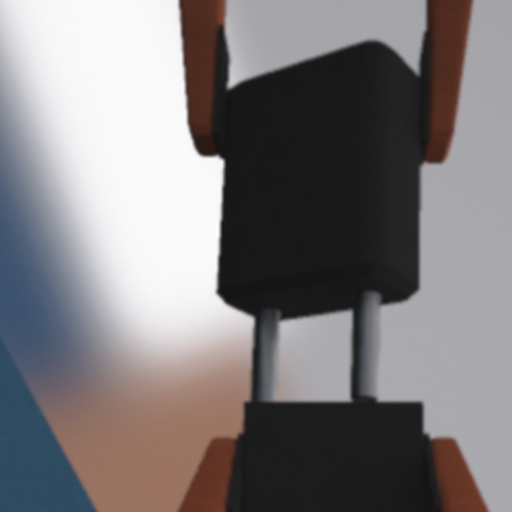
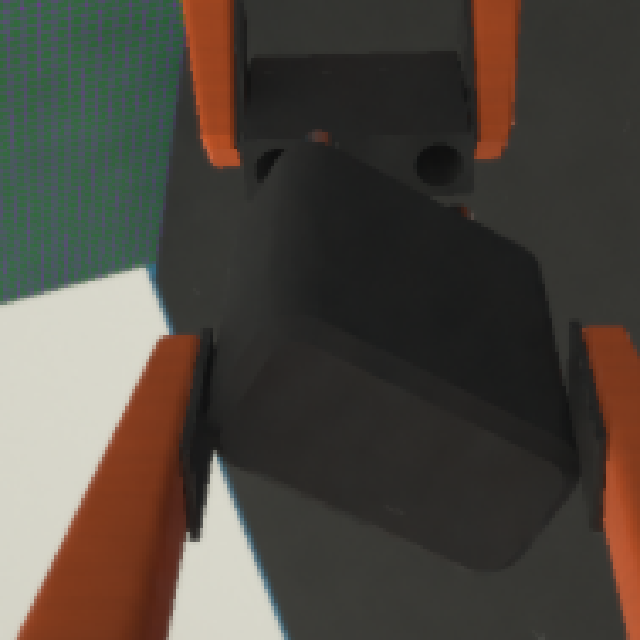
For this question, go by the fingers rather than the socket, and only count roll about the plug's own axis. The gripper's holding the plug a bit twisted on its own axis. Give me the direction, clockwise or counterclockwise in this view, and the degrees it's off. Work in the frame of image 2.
Clockwise, 31°
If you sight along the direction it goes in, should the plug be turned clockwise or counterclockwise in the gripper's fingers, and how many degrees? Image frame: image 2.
Counterclockwise, 31 degrees
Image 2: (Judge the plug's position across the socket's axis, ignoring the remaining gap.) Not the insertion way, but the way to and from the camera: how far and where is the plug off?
1.9 mm too far from the camera
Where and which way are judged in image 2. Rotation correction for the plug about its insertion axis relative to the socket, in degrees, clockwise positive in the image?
-31
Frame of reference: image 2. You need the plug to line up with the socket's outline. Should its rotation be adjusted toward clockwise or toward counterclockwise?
It should be adjusted toward counterclockwise.
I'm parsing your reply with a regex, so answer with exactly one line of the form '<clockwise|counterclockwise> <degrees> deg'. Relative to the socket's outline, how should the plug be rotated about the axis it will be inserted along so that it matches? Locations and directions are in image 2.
counterclockwise 31 deg
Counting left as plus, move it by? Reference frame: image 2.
3.4 mm
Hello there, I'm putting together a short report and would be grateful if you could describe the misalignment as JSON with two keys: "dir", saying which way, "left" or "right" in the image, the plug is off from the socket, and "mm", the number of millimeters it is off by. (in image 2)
{"dir": "right", "mm": 3.4}
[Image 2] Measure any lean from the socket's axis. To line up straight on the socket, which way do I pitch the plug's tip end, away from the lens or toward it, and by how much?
Toward the lens, 3°
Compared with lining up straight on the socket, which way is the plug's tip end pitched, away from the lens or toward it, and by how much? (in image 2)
Away from the lens, 3°
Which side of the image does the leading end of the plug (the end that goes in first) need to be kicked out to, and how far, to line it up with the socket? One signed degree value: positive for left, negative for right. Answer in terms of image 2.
2°
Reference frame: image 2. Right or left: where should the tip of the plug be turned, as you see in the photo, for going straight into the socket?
left
